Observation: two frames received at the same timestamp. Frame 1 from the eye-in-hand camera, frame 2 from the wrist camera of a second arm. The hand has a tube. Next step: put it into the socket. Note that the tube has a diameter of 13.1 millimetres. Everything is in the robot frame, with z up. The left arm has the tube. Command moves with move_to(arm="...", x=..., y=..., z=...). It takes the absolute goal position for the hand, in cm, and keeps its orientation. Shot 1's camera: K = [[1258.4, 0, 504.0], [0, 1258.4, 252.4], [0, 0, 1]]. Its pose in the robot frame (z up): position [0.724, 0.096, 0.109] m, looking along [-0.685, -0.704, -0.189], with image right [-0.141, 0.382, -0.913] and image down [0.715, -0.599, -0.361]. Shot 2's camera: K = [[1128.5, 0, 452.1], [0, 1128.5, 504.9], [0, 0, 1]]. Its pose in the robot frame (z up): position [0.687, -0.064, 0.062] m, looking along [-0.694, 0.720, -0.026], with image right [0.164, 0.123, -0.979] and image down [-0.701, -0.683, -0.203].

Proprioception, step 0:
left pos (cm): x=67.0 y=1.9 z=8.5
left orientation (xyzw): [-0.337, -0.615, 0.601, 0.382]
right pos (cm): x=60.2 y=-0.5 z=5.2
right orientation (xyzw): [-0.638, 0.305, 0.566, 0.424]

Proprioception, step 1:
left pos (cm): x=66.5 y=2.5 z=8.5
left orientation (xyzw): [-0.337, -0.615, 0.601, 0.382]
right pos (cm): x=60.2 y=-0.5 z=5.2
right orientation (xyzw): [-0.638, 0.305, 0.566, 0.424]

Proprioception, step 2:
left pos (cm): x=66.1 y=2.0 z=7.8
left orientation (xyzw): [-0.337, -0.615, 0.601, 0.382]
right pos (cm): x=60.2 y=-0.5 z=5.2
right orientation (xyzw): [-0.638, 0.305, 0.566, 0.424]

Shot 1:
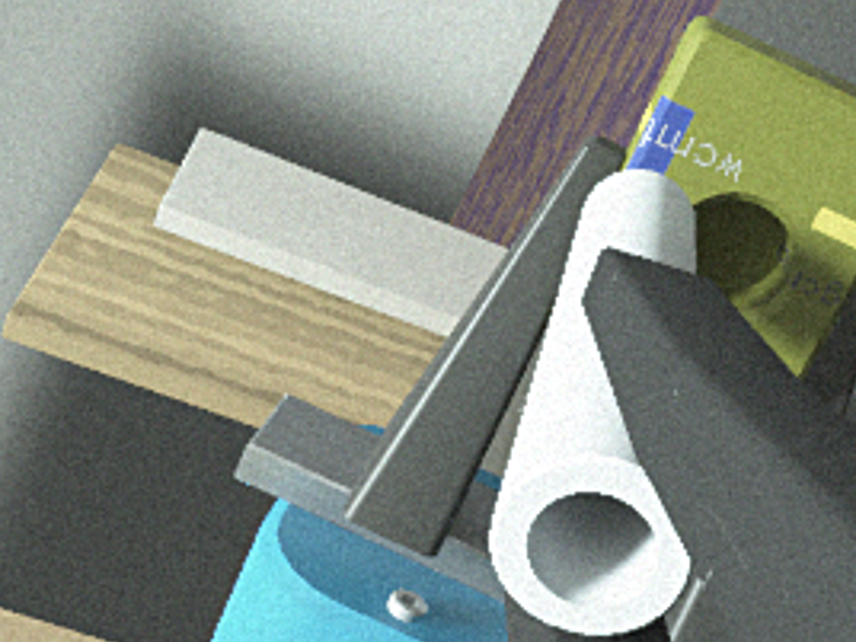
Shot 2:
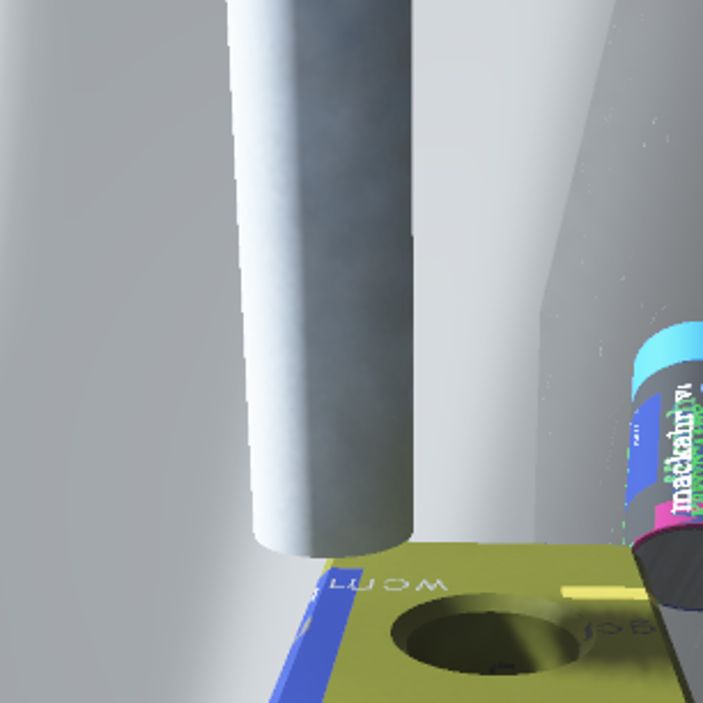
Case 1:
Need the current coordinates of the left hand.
x=66.1 y=2.0 z=7.8

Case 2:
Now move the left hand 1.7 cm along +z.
move_to(arm="left", x=66.1, y=2.0, z=9.5)

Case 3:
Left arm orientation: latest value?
[-0.337, -0.615, 0.601, 0.382]

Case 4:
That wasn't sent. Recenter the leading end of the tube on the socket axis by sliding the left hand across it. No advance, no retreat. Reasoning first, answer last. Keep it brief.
Now at x=66.1 y=2.0 z=7.8
Move by x=0.3 y=0.0 z=-1.3
x: 66.1 + 0.3 = 66.4
y: 2.0 + 0.0 = 2.0
z: 7.8 - 1.3 = 6.5
=> move_to(arm="left", x=66.4, y=2.0, z=6.5)
